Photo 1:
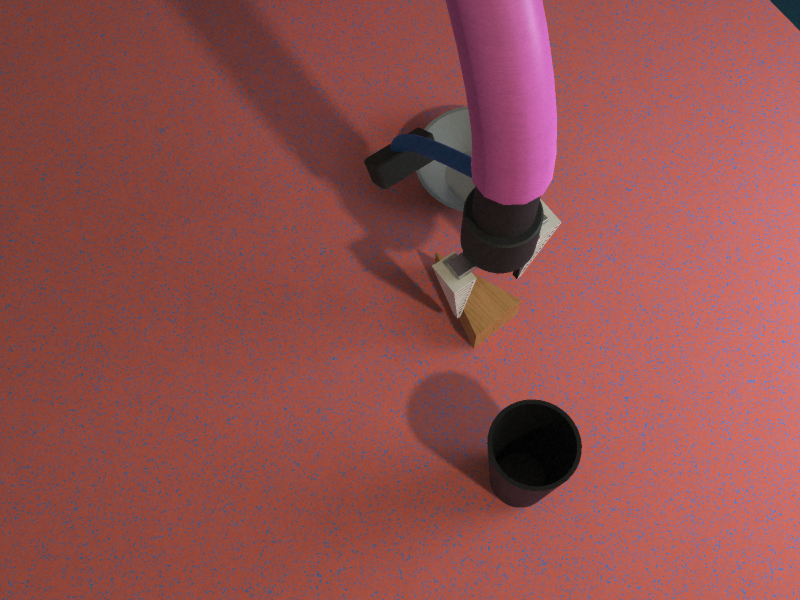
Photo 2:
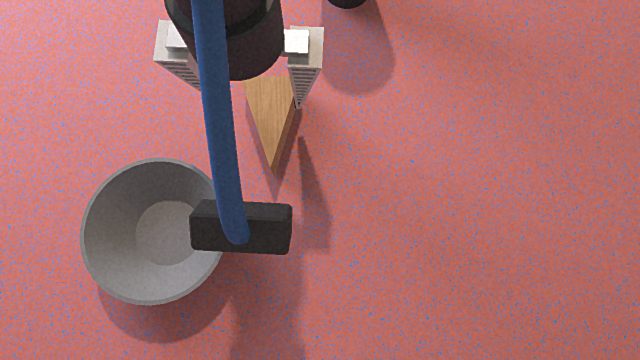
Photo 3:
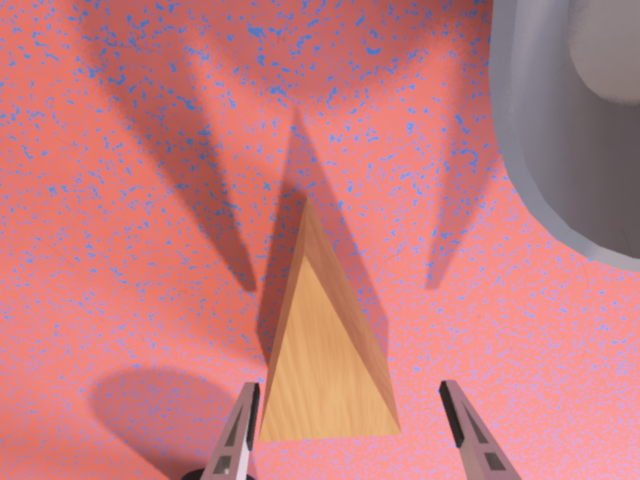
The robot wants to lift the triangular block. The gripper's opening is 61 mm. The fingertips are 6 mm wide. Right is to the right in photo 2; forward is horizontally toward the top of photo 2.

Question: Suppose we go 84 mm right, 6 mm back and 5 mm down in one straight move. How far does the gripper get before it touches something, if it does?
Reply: About 19 mm
